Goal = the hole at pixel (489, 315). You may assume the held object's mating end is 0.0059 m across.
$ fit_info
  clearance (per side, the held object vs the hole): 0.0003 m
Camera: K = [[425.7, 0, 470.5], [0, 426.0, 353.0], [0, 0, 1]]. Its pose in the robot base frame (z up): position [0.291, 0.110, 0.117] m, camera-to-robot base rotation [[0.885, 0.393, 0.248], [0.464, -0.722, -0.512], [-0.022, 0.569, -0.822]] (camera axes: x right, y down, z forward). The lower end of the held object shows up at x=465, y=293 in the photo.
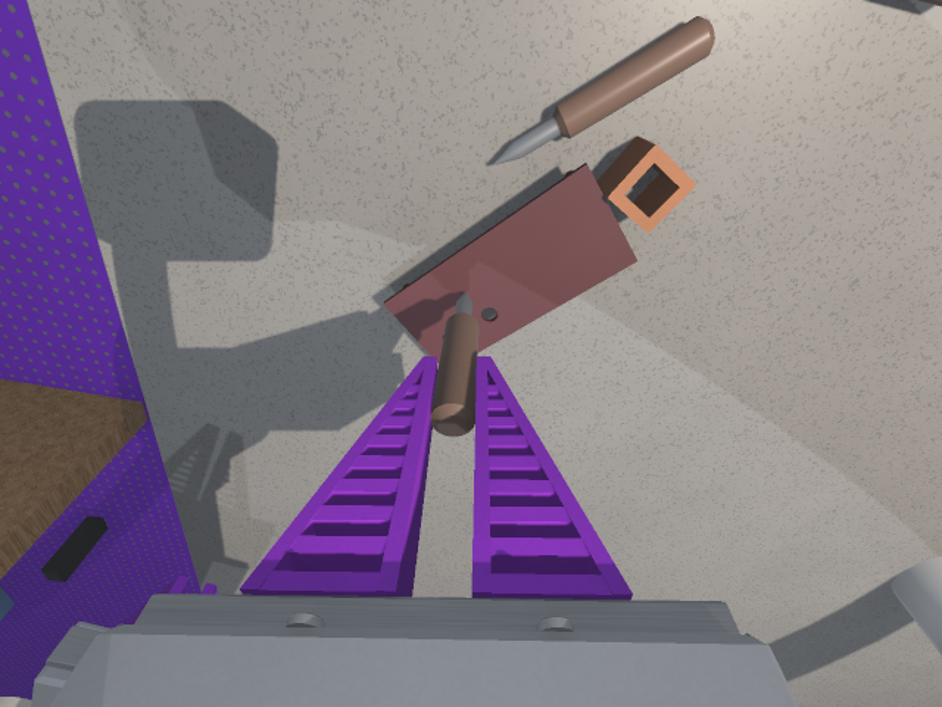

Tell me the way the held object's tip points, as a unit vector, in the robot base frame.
[0.01, 0.01, -1.00]

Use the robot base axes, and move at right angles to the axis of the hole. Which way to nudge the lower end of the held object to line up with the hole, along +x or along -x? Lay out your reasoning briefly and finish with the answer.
Move right ≈ 9.3 mm, along [0.89, 0.46, 0.00]
Move farther from the camera ≈ 10.1 mm, along [0.46, -0.89, 0.00]
x: 9.3 × 0.89 + 10.1 × 0.46 = 12.9 mm
=> +x

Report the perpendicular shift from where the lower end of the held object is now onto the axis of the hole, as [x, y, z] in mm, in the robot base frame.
[12.9, -4.7, 0.0]

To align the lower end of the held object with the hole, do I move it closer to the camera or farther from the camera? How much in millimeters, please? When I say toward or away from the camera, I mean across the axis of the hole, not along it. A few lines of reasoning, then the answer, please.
Tip at x=465, y=293, hole at x=489, y=315
Gap along the axis ≈ 1.0 mm
Pushed straight in, it lands at x=465, y=292
Its miss has a component of 23.0 px closer to the camera
Scale that way ≈ 2.28 px/mm
Offset = 23.0 / 2.28 = 10.1 mm
=> Farther, 10.1 mm

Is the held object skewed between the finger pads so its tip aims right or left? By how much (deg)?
Right, 1°

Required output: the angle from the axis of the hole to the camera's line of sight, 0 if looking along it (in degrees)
30°

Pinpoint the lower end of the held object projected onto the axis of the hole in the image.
x=489, y=316

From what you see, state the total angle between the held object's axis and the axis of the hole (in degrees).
1°
